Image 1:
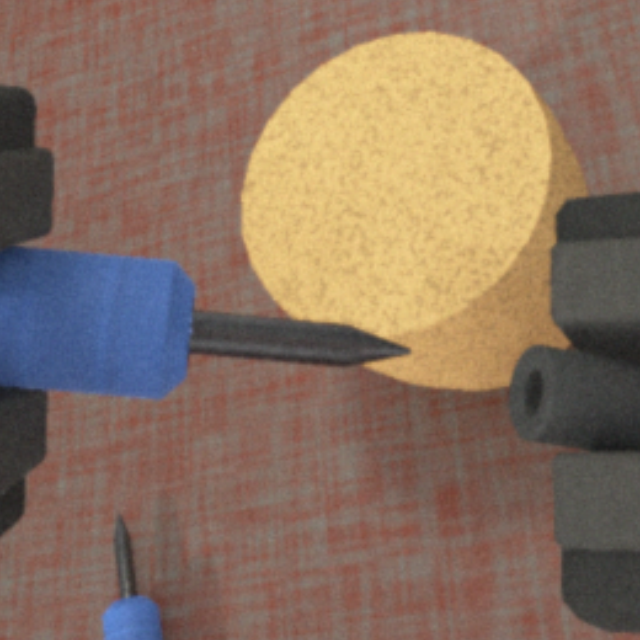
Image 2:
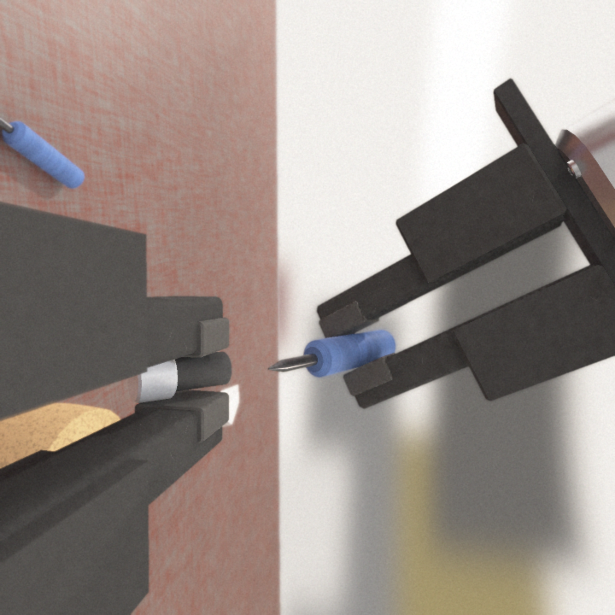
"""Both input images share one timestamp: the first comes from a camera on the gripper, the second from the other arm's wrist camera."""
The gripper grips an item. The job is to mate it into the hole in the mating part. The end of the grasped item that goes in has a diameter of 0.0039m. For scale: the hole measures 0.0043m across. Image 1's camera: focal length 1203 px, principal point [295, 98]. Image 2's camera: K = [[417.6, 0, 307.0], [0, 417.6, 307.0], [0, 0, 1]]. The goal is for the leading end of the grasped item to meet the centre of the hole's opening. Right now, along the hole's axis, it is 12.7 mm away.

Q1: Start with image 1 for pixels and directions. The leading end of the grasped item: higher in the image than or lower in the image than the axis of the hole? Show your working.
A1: Tip at [410, 351], hole at [528, 391]
Gap along the axis ≈ 12.7 mm
Pushed straight in, it lands at [536, 373]
Its miss has a component of 19.2 px up in the image
Scale that way ≈ 10.9 px/mm
Offset = 19.2 / 10.9 = 1.8 mm
Answer: higher
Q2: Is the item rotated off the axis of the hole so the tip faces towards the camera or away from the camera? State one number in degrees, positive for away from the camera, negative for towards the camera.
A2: -12
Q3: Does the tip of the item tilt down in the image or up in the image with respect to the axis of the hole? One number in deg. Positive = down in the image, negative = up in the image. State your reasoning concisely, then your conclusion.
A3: Tip at [410, 351]
30 mm back along its center line: [79, 321]
If it were straight, that would be at [83, 295]
The difference has a component of 26.7 px down in the image
At about 11.69 px/mm, that's 26.7 / 11.69 = 2.3 mm
Its tail end leans asin(2.3 / 30) = 4° that way, so its tip points up in the image
Answer: -4
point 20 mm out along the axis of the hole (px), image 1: [327, 357]
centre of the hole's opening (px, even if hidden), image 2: [225, 367]
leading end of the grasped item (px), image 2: [268, 368]
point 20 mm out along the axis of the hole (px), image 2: [286, 360]
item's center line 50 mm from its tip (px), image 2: [364, 348]
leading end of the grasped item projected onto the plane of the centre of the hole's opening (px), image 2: [227, 373]
